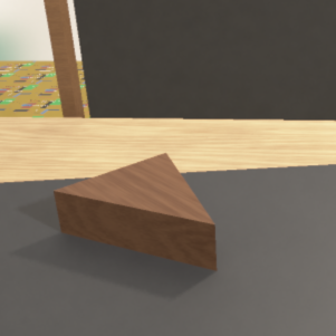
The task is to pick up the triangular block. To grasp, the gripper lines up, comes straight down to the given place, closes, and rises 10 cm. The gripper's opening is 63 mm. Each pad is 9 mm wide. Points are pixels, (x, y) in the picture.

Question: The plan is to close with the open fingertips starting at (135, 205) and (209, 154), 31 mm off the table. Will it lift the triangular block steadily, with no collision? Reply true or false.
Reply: false
